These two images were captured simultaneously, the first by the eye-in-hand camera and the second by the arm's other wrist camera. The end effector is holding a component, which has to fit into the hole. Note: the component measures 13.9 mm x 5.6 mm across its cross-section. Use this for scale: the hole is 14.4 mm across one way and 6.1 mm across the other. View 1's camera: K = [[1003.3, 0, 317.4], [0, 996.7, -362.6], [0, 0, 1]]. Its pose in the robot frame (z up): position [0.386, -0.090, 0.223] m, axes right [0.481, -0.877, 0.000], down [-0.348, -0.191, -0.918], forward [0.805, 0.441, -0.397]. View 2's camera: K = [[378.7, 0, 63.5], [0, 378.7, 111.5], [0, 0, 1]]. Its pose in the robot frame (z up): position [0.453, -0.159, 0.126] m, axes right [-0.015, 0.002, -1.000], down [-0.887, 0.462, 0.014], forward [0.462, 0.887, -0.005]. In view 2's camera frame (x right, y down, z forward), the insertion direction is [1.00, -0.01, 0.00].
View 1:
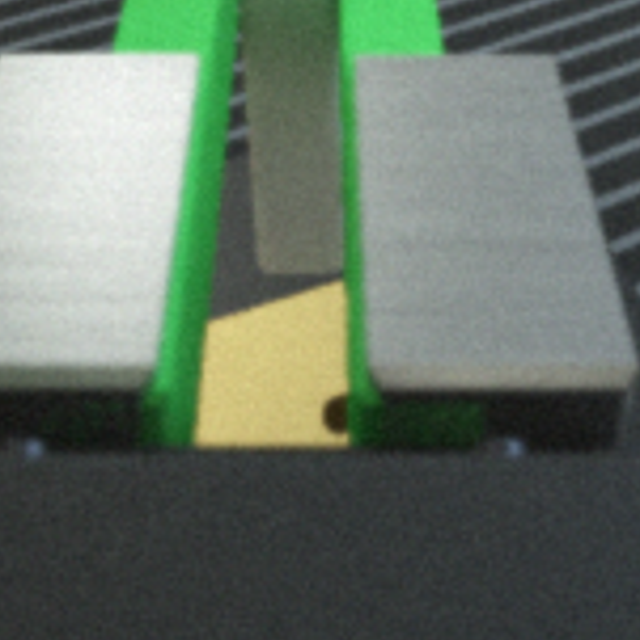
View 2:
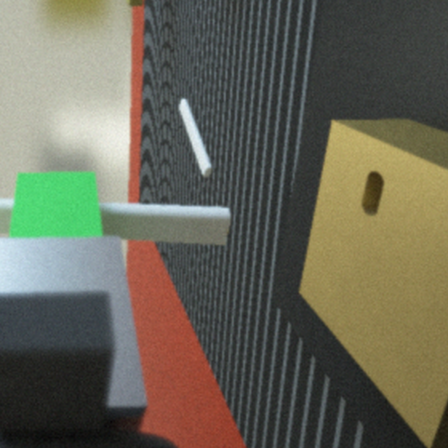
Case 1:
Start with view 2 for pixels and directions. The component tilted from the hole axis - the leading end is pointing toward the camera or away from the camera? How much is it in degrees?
Toward, 6°
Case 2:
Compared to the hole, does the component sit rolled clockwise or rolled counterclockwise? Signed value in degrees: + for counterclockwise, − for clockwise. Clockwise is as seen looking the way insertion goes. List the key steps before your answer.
Across its leading end, its midline runs from [223, 219] to [227, 234]
Matched to the hole, that would run from [223, 221] to [228, 231]
So it's rolled about 18° clockwise
=> -18
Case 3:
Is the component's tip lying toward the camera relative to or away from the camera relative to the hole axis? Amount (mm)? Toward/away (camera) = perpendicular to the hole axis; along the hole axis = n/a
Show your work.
View 2: leading end at [225, 226], hole at [372, 193]
View 1: leading end at [303, 258], hole at [361, 407]
Let g be the gap along the axis, d the offset away from view 2's camera, and s the offset downward in view 2
s ≈ 9.0 mm
In view 2 it looks 36.8 mm out along the axis: 0.78 g + 0.62 d - 0.02 s = 36.8
In view 1 it looks -9.4 mm across the axis (right is positive): -0.8 d - 0.6 s = -9.4
Solving: g = 43.4 mm, d = 5.0 mm
=> Away, 5.0 mm
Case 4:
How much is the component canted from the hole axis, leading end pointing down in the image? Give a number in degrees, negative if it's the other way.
3
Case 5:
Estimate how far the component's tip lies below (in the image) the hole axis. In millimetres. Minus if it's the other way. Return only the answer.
9.0
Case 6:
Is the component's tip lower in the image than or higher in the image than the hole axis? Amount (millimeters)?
Lower, 9.0 mm
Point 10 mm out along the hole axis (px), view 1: [362, 371]
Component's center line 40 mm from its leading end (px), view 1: [290, 38]
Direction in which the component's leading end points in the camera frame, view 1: [0.04, 0.96, 0.29]
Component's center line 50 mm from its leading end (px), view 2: [64, 219]
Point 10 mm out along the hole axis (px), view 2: [339, 194]
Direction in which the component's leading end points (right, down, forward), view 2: [0.99, 0.01, -0.11]
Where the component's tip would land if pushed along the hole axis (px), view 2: [366, 224]
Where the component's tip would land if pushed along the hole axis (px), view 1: [305, 429]
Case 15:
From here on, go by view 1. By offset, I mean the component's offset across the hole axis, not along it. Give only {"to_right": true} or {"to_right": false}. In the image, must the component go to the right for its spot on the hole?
{"to_right": true}
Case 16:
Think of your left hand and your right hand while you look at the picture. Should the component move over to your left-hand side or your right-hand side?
It should move over to the right-hand side.
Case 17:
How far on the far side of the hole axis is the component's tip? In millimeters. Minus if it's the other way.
-3.7
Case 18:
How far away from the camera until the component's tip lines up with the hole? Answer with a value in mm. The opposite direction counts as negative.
3.7
